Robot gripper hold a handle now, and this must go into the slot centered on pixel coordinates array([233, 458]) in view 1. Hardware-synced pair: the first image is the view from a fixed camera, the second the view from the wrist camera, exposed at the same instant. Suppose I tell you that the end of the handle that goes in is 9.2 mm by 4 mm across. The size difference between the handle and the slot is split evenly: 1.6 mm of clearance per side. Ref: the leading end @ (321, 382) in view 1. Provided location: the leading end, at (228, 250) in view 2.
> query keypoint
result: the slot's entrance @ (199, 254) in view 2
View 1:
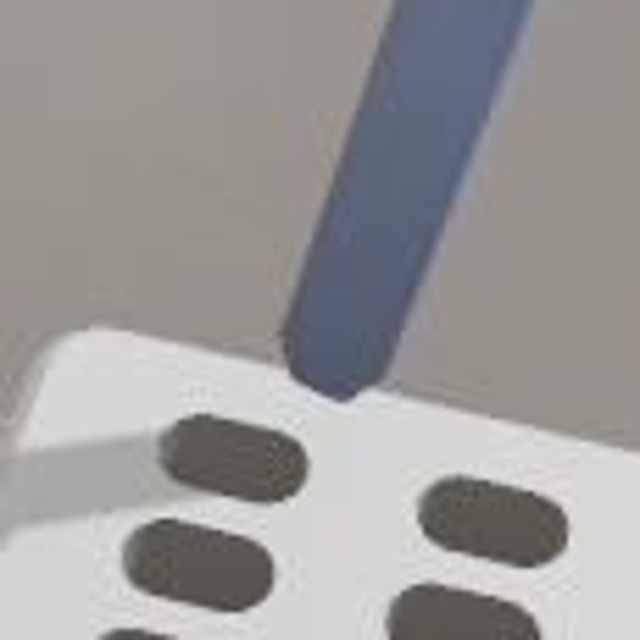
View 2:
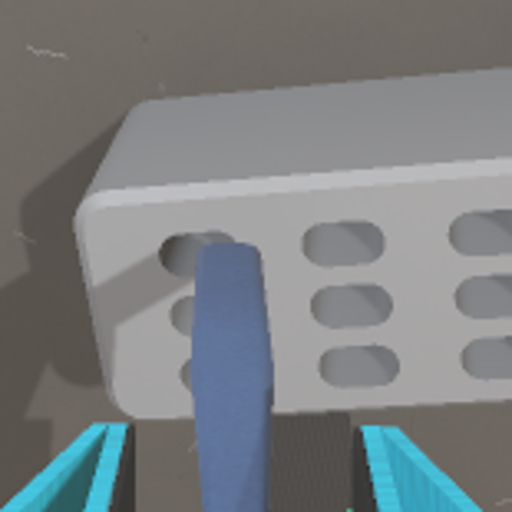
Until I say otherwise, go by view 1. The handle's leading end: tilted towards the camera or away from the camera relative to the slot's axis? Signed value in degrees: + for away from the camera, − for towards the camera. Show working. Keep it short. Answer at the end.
Leading end at (321, 382)
30 mm back along its center line: (421, 114)
If it were straight, that would be at (335, 150)
The difference has a component of 47.6 px away from the camera
At about 11.08 px/mm, that's 47.6 / 11.08 = 4.3 mm
Its tail end leans asin(4.3 / 30) = 8° that way, so its leading end points towards the camera
Final answer: -8
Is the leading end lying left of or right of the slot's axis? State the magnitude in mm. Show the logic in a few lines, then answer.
Leading end at (321, 382), slot at (233, 458)
Gap along the axis ≈ 7.8 mm
Pushed straight in, it lands at (318, 434)
Its miss has a component of 83.9 px right
Scale that way ≈ 12.25 px/mm
Offset = 83.9 / 12.25 = 6.8 mm
Final answer: 6.8 mm right
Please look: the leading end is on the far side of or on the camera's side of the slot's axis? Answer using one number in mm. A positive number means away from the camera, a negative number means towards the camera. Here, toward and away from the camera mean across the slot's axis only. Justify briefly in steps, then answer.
View 1: leading end at (321, 382), slot at (233, 458)
View 2: leading end at (228, 250), slot at (199, 254)
Let g be the gap along the axis, d the offset away from view 1's camera, and s the offset to the right in view 1
s ≈ 6.8 mm
In view 1 it looks 6.2 mm out along the axis: 0.52 g + 0.85 d - 0.03 s = 6.2
In view 2 it looks -1.8 mm out along the axis: 0.48 g - 0.69 d - 0.54 s = -1.8
Solving: g = 7.8 mm, d = 2.7 mm
Final answer: 2.7
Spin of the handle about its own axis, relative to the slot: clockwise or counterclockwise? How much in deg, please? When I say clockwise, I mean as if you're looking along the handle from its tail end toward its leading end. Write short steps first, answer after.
Across its leading end, its midline runs from (290, 368) to (352, 397)
Matched to the slot, that would run from (289, 371) to (354, 393)
So it's rolled about 8° clockwise
Final answer: 8 degrees clockwise
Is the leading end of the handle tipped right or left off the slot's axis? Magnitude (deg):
12 degrees left
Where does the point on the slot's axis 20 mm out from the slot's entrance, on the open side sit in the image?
(235, 321)
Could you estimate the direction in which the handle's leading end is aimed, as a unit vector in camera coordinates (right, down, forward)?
[-0.24, 0.62, 0.75]
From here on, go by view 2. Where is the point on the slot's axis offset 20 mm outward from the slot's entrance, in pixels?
(178, 323)
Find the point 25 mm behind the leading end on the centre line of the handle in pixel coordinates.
(230, 304)
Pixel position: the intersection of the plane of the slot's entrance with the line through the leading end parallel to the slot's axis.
(235, 226)
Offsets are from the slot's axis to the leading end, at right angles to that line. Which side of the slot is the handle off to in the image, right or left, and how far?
Right, 3.9 mm
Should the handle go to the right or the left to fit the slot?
It should go to the left.
